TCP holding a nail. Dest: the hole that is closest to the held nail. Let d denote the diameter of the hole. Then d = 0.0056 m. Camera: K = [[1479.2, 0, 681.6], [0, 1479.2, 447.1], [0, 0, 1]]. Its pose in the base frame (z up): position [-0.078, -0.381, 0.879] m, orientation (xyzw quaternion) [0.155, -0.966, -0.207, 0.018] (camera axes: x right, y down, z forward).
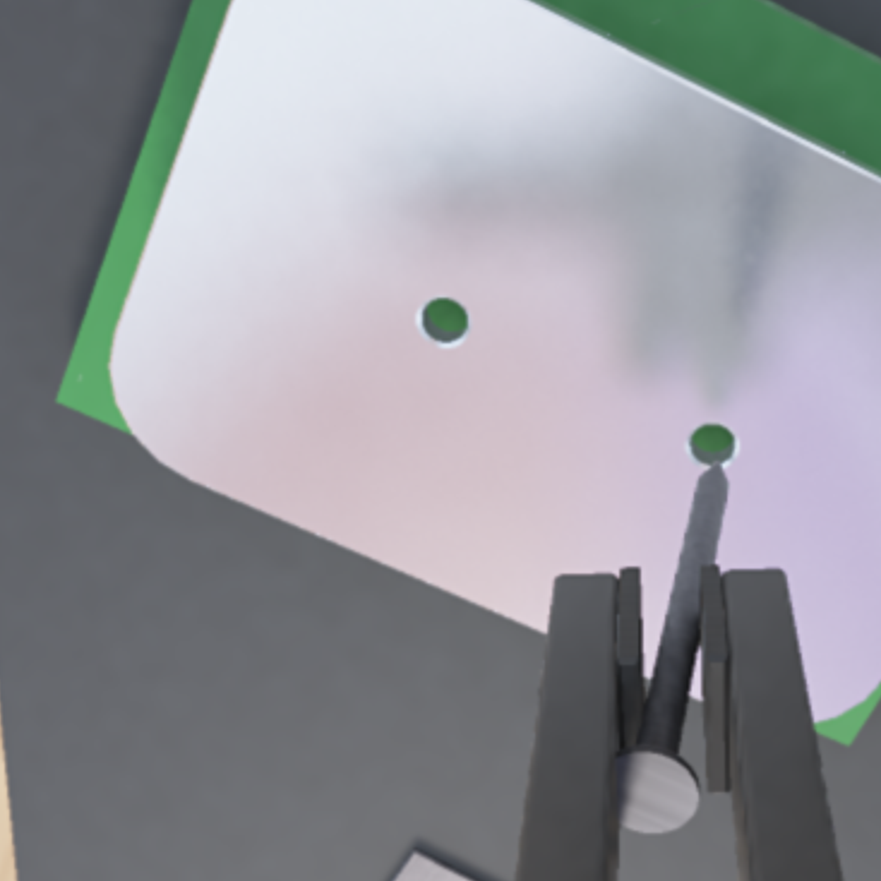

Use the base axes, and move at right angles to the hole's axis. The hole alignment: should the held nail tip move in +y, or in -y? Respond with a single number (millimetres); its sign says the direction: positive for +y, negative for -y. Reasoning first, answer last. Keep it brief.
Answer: Move right ≈ -0.7 mm, along [-0.95, -0.30, 0.00]
Move away from the camera ≈ 1.4 mm, along [-0.30, 0.95, 0.00]
y: -0.7 × -0.3 + 1.4 × 0.95 = 1.5 mm
Final answer: 1.5

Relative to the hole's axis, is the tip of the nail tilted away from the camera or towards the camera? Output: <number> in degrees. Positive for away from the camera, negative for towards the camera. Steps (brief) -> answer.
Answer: If it were straight, the nail would be seen about 24° from end-on
It's seen about 28° from end-on
Its rear end leans 28 - 24 = 4° away from the camera, so its tip points towards the camera
Final answer: -4

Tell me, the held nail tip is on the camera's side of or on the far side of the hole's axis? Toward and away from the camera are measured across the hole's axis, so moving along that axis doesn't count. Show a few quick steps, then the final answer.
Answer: Tip at x=717, y=462, hole at x=712, y=446
Gap along the axis ≈ 7.8 mm
Pushed straight in, it lands at x=718, y=435
Its miss has a component of 10.4 px towards the camera
Scale that way ≈ 7.63 px/mm
Offset = 10.4 / 7.63 = 1.4 mm
Final answer: camera's side

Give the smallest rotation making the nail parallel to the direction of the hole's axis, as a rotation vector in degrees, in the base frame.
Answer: [4, -4, 0]

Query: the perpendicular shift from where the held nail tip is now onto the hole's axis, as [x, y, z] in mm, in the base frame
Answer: [0.2, 1.5, 0.0]

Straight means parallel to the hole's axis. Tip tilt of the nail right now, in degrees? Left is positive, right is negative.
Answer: -5°

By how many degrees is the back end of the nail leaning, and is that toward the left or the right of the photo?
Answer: 5°, toward the left.
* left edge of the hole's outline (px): x=689, y=445
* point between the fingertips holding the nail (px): x=671, y=628
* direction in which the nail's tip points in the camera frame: [0.12, -0.45, 0.89]
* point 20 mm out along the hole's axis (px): x=710, y=520
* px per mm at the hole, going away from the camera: 7.6
